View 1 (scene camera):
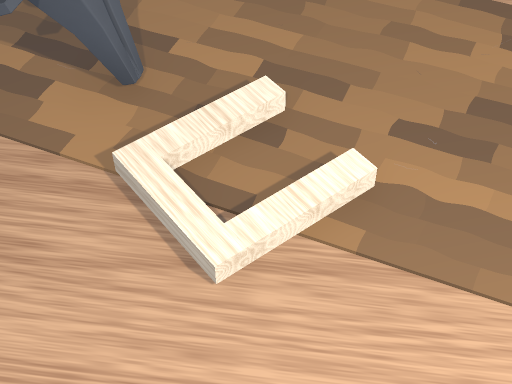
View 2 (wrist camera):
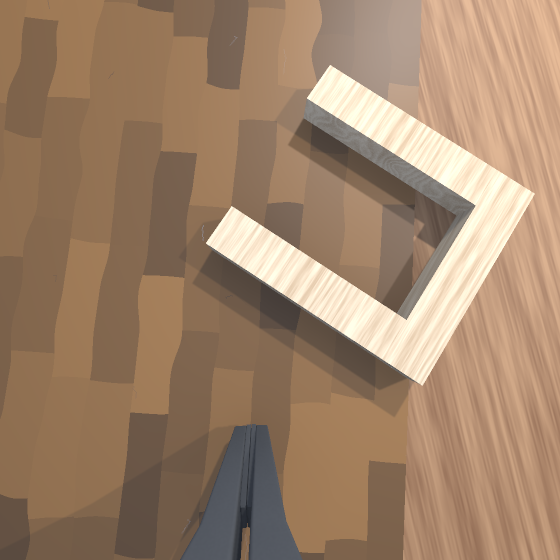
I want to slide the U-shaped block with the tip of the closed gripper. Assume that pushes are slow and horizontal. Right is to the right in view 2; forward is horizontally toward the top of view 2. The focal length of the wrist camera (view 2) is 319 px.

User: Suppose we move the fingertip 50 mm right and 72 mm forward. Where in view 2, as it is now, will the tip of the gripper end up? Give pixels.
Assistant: [368, 258]

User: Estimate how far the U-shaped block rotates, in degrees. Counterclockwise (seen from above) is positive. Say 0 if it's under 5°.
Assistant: 0

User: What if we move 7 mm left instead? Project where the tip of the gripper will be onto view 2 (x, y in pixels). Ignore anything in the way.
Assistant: [234, 433]

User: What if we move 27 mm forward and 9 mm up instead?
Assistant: [251, 369]
